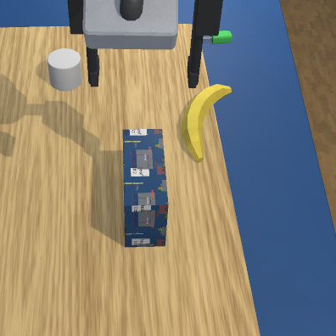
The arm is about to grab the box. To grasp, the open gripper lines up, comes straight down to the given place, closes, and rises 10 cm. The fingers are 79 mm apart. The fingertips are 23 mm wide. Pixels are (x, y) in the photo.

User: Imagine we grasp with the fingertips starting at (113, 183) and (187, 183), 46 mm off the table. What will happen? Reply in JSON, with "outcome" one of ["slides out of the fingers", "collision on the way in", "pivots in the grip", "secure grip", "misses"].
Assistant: {"outcome": "secure grip"}
